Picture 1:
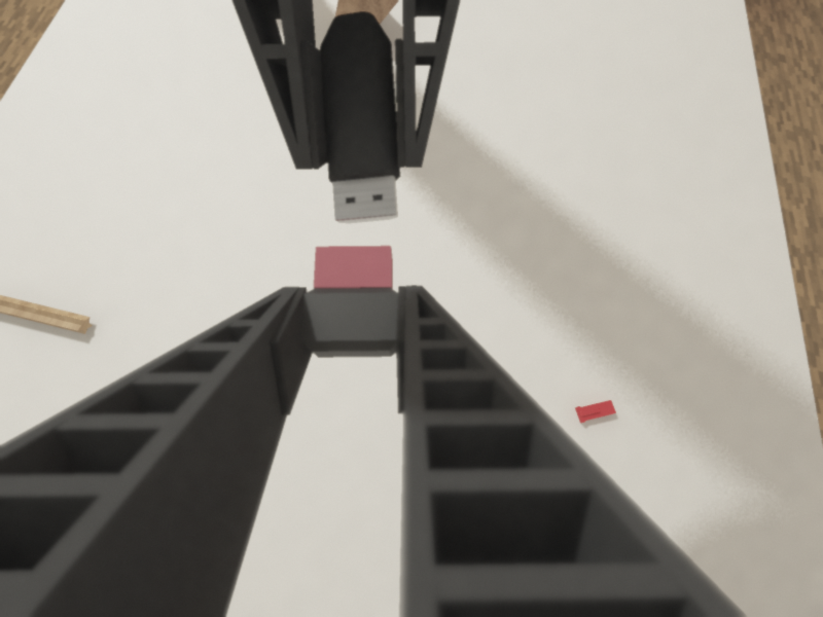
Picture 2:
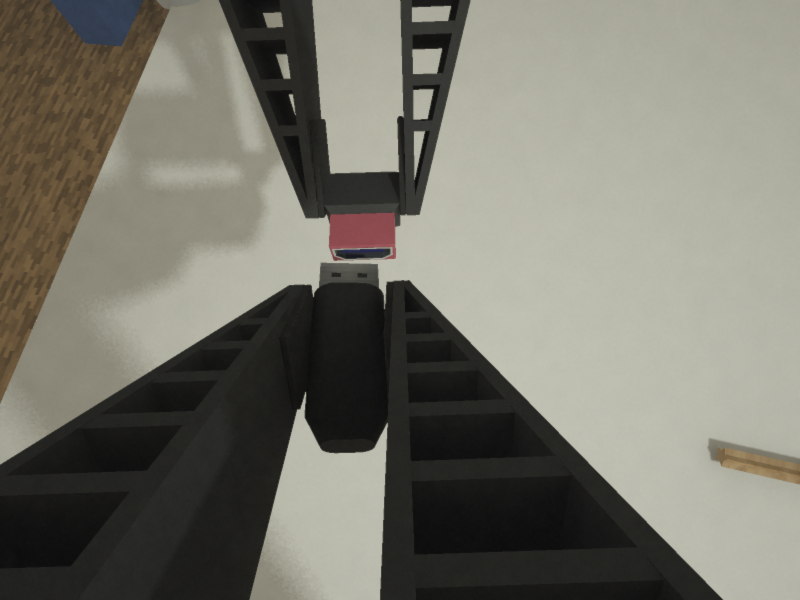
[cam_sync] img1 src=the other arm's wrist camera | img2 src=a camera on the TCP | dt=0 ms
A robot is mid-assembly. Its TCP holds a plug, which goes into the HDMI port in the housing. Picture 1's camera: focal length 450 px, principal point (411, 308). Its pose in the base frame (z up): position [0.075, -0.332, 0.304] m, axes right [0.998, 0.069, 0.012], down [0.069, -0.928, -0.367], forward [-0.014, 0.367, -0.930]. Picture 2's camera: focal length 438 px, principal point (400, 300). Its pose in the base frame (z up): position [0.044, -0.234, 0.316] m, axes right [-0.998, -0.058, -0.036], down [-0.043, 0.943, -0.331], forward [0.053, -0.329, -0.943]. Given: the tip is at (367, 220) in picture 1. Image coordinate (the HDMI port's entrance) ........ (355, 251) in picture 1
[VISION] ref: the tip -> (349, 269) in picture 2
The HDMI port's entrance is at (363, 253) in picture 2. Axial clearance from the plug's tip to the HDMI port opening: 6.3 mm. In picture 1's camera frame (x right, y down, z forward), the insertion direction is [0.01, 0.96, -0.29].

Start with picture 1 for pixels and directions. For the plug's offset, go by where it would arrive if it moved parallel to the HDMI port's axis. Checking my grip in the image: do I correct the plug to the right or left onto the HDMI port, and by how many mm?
Left, 2.6 mm
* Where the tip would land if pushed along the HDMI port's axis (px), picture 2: (350, 247)
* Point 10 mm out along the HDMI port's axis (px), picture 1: (356, 213)

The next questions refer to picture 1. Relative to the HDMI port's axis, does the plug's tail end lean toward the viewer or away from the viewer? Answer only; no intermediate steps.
Toward

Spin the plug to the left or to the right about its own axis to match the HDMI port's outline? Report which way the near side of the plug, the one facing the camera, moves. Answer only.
Right
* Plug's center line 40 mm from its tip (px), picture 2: (348, 418)
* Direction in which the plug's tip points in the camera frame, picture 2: [-0.07, -0.76, 0.65]

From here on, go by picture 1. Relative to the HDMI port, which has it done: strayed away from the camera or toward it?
toward

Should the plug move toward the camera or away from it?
away

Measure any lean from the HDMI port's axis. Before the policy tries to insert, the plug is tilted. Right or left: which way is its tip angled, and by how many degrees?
Right, 5 degrees
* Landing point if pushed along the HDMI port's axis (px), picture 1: (367, 245)

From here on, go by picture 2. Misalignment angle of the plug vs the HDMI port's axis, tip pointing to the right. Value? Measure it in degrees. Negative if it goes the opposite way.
-1
